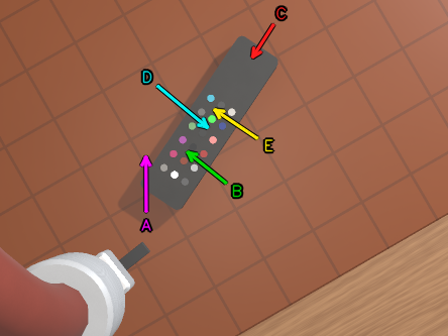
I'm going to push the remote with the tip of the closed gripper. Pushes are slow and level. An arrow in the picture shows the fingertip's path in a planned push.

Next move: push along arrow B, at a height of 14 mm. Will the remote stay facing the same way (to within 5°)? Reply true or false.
false
